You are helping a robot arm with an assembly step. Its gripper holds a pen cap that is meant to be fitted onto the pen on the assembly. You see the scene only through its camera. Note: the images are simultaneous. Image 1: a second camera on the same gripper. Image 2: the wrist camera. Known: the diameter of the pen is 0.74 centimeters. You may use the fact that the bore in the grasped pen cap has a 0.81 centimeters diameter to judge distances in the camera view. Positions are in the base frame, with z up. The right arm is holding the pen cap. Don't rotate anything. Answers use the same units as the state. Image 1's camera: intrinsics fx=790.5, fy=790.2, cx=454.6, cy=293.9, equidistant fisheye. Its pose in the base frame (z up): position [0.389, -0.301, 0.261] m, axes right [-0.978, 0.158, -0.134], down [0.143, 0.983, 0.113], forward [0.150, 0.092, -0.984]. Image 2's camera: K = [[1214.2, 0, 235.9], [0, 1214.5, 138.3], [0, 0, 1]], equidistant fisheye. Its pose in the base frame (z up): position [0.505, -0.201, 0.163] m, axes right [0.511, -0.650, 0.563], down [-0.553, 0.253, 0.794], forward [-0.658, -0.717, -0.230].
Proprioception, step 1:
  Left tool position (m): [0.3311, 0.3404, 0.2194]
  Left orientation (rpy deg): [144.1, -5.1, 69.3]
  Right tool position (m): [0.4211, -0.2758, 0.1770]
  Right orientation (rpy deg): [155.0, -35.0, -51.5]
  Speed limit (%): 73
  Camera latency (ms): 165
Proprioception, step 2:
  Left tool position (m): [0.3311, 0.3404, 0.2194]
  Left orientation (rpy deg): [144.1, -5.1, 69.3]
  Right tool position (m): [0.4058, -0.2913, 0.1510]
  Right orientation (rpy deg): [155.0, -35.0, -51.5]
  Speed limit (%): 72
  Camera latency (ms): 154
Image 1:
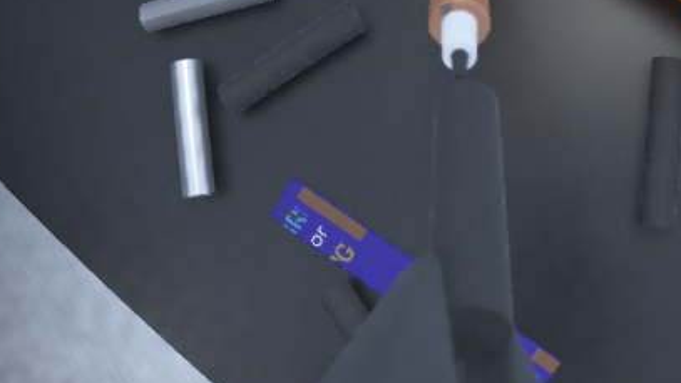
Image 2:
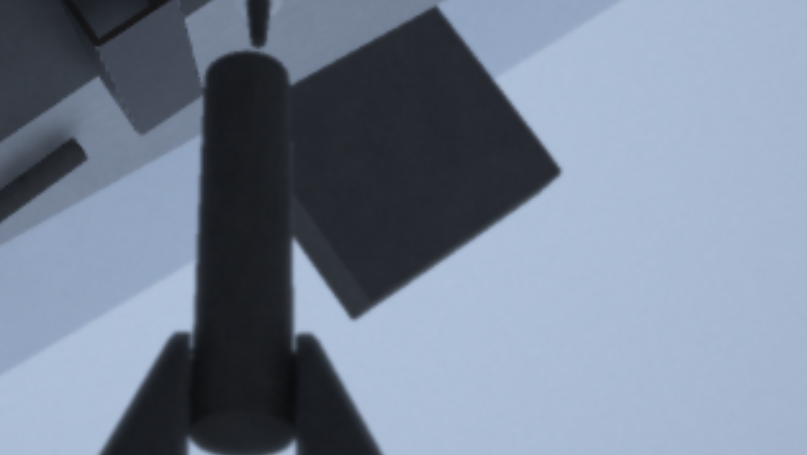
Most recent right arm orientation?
[155.0, -35.0, -51.5]
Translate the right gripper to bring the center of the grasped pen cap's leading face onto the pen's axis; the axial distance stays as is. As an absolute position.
[0.4066, -0.2922, 0.1518]
